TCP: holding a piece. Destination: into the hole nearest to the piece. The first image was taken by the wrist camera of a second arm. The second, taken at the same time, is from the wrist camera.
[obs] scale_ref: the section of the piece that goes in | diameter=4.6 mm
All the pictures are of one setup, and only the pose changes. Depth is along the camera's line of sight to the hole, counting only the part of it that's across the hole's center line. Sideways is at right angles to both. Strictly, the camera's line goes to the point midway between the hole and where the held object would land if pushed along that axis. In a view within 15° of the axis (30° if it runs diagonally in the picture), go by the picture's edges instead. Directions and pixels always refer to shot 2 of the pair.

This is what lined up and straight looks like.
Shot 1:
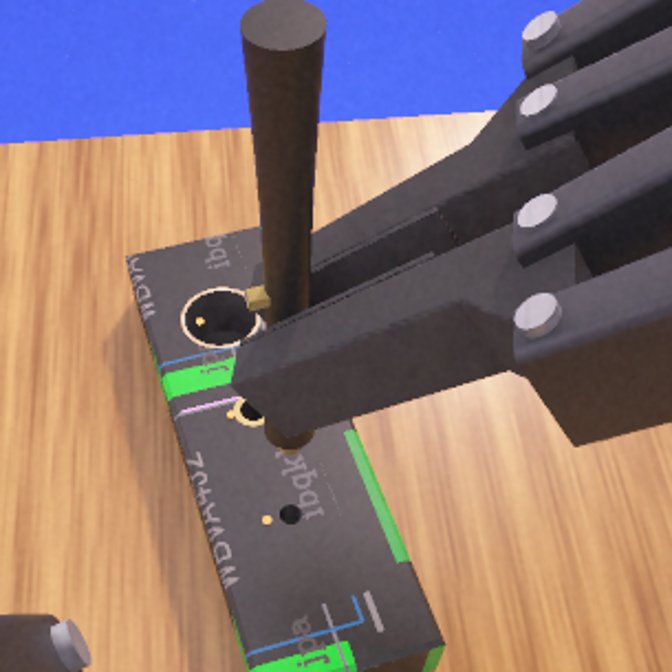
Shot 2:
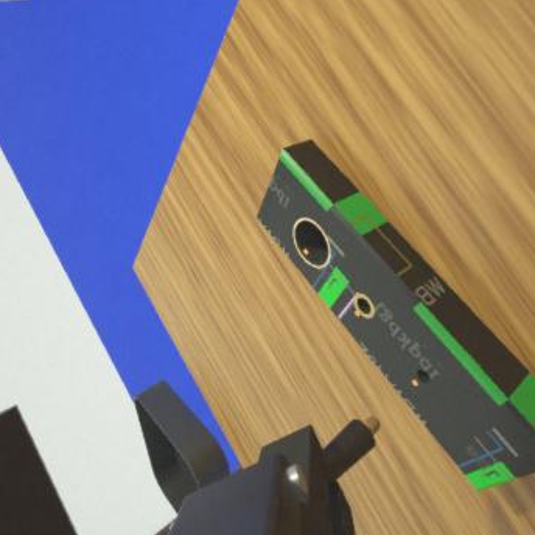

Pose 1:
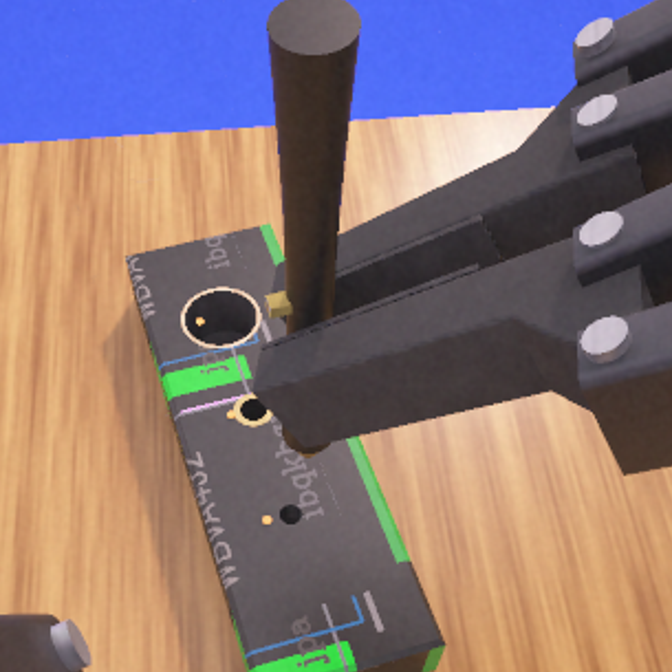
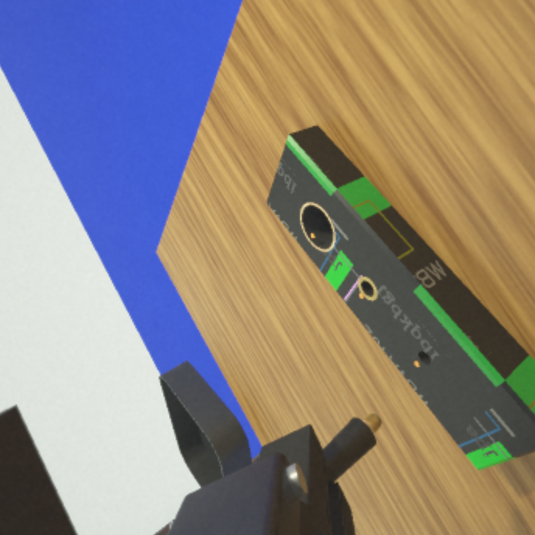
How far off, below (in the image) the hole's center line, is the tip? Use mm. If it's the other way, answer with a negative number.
4.4

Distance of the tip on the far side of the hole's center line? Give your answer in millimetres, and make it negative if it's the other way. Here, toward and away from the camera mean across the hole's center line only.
-2.0

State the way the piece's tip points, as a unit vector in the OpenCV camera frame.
[0.74, -0.40, 0.55]
